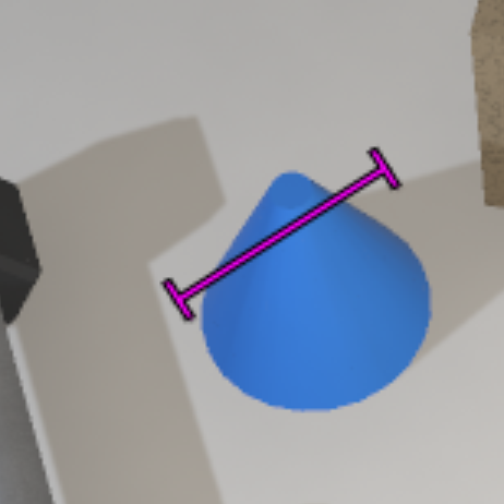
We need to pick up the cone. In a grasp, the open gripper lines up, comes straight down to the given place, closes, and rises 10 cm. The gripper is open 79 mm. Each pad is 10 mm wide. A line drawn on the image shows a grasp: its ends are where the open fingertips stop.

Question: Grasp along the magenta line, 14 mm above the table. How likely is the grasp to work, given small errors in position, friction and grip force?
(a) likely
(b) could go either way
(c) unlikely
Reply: c
